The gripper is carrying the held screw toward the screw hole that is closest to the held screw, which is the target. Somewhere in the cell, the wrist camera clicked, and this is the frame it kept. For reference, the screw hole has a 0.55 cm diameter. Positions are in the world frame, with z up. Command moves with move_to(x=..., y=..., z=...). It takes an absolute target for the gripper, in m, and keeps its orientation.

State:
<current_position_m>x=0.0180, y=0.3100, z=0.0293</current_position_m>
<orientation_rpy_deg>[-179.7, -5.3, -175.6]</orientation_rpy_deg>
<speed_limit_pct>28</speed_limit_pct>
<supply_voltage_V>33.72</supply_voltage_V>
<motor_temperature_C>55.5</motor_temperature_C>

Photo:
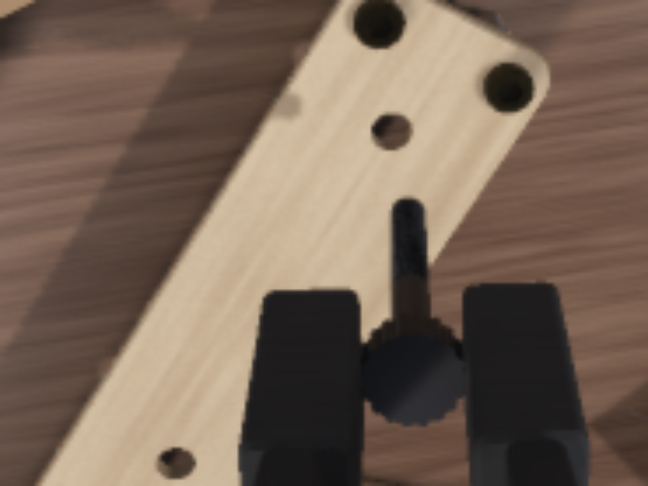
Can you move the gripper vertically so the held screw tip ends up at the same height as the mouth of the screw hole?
move_to(x=0.0180, y=0.3100, z=0.0103)
